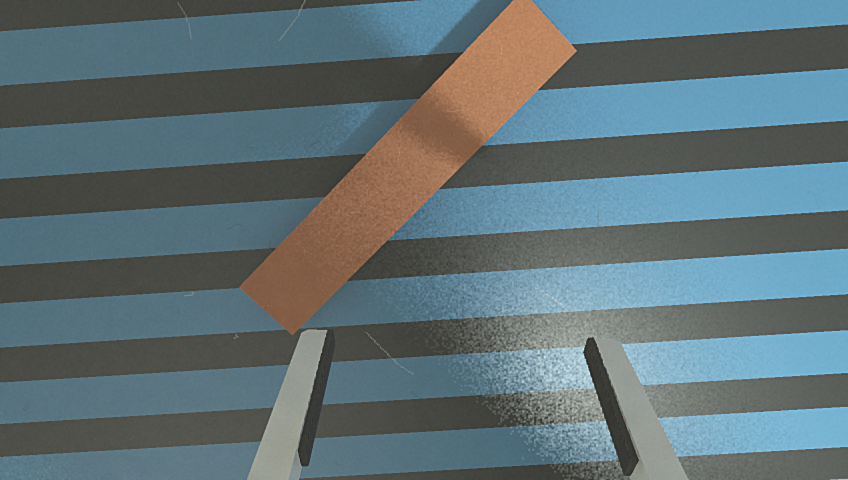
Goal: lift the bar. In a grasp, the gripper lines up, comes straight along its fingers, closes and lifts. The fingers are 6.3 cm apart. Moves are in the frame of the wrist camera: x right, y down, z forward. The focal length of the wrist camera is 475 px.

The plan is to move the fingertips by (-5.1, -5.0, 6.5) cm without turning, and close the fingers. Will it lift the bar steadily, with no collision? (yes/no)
no

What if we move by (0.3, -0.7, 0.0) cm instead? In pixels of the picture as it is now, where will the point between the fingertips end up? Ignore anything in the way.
(470, 311)

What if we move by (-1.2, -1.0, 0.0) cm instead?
(413, 300)

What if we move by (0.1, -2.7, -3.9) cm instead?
(481, 228)

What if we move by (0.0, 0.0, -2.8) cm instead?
(471, 371)
